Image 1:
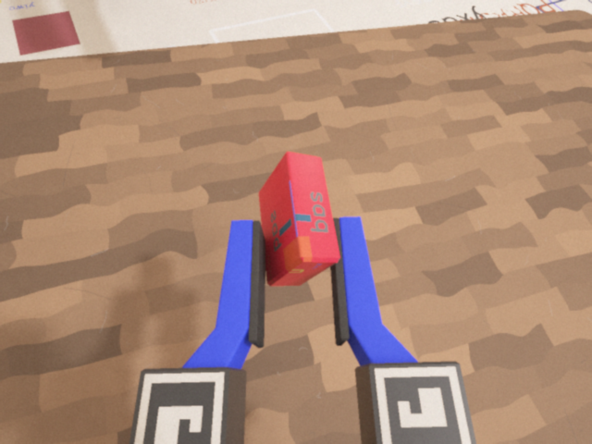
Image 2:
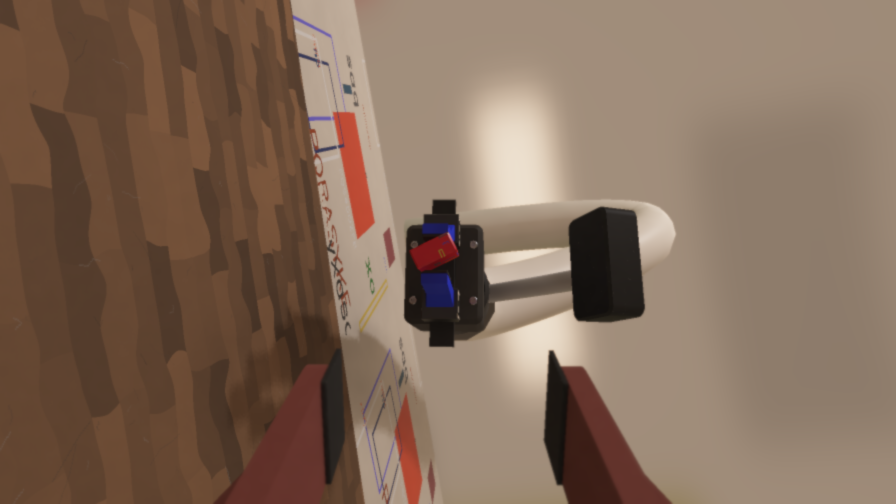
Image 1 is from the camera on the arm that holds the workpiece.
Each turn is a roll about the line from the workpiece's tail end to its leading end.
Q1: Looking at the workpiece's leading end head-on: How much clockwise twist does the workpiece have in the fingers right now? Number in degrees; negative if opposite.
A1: -27
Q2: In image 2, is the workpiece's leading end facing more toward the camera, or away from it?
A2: toward
